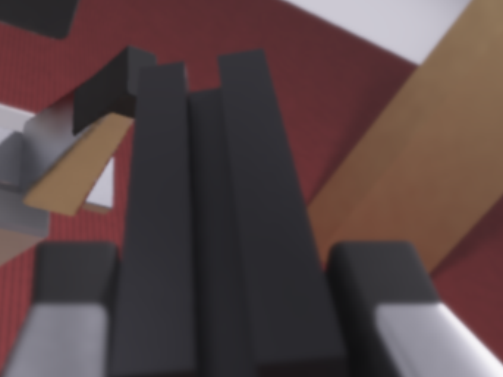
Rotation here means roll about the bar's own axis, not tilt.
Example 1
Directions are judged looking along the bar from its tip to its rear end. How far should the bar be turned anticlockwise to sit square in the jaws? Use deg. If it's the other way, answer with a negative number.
12
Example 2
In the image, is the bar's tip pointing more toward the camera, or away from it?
away
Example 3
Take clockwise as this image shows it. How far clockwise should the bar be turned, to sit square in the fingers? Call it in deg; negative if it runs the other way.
12
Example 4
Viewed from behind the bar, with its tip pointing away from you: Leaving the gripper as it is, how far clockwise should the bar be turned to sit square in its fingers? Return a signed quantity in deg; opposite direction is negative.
12
